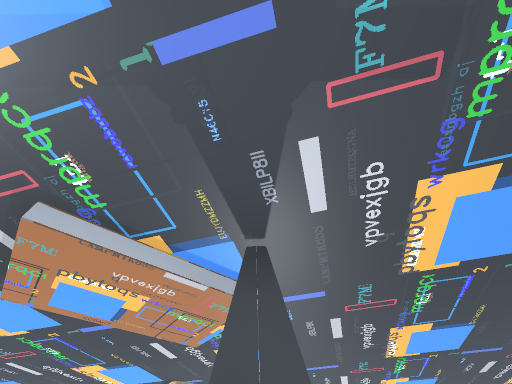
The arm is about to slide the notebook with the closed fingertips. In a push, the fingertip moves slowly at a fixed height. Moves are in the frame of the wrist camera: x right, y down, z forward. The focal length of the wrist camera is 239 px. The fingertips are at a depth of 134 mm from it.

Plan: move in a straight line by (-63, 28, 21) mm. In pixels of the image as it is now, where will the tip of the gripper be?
(159, 284)

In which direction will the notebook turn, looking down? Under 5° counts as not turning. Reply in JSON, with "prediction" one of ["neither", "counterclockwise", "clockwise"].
{"prediction": "neither"}

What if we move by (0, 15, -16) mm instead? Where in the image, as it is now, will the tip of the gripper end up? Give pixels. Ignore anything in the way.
(256, 287)
